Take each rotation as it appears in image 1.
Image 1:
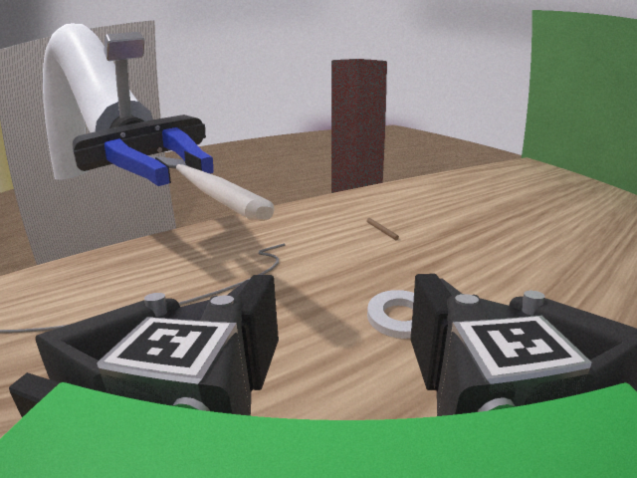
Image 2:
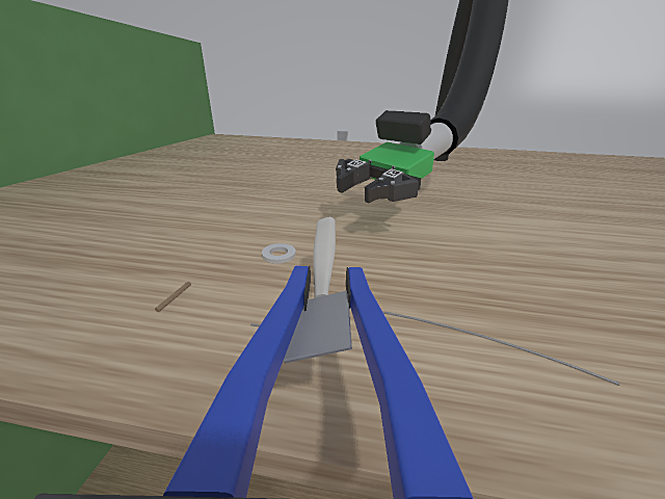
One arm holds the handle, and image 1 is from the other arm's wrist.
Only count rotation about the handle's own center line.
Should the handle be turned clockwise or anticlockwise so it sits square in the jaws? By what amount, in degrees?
18 degrees anticlockwise

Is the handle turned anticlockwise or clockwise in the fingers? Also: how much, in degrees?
18 degrees clockwise
